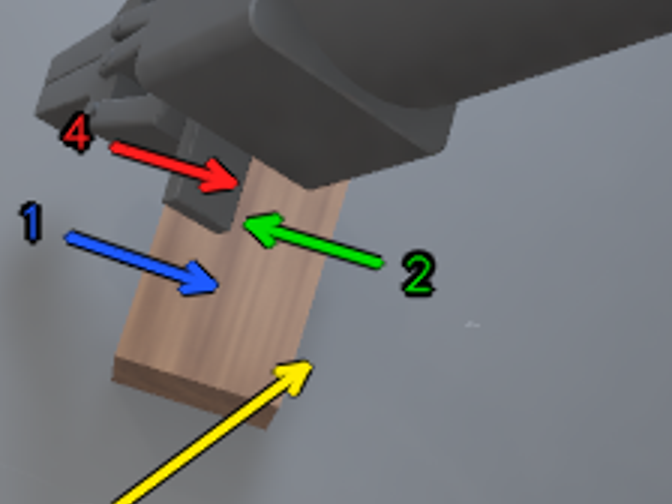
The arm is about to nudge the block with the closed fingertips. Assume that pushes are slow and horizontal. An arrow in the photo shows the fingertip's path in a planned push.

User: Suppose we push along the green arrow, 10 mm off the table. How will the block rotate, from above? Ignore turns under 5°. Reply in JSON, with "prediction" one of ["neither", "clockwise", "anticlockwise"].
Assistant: {"prediction": "anticlockwise"}
